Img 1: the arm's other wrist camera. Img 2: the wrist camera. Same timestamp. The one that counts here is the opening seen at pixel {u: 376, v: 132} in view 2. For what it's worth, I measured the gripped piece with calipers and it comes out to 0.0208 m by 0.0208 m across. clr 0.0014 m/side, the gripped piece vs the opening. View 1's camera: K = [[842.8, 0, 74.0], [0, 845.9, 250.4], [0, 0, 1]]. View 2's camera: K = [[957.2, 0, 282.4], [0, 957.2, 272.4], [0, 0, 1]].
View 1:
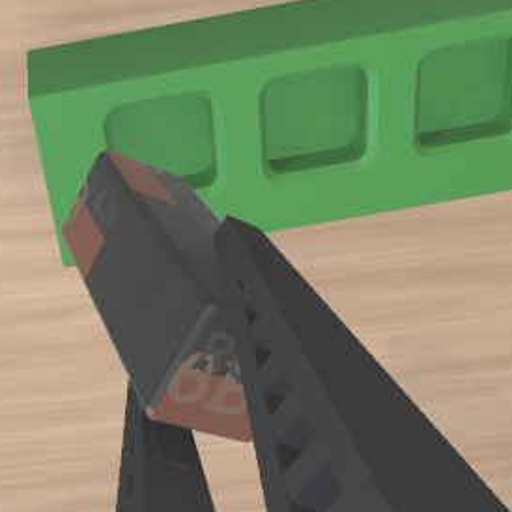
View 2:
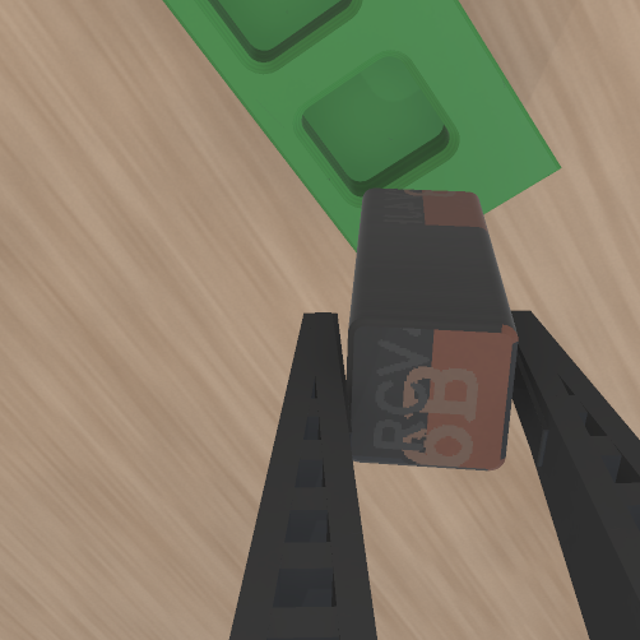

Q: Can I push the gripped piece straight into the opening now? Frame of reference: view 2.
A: No. Tilt the gripped piece's tail end 4 degrees right and 10 degrees away from the camera, pivoting on its leading end. Roll it 36 degrees counterclockwise, as seen from its tail end. Move the gripped piece 0.002 m left and 0.013 m towards the camera. Then slide it straight in.
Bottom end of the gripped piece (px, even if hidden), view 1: (122, 207)
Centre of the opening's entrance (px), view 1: (166, 152)
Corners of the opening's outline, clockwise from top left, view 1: (108, 113), (212, 95), (220, 188), (123, 205)
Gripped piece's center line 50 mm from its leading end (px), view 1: (212, 345)
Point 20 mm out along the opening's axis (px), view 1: (179, 191)
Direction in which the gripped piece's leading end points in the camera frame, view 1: [-0.23, -0.47, 0.85]
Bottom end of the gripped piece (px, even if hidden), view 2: (417, 243)
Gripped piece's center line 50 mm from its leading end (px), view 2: (426, 366)
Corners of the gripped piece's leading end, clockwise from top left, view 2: (367, 190), (475, 195), (467, 294), (363, 289)
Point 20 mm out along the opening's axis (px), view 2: (386, 172)
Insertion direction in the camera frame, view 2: [0.00, -0.49, 0.87]
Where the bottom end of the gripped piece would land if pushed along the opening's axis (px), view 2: (402, 184)
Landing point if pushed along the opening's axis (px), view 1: (111, 154)
